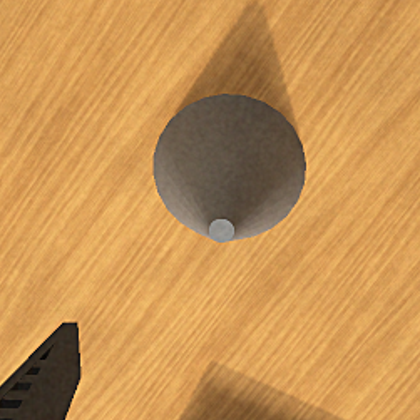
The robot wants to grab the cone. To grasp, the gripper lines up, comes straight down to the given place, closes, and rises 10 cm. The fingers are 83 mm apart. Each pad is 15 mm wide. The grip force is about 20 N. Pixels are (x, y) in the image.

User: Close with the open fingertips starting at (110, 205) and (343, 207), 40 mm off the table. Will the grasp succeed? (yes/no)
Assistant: yes
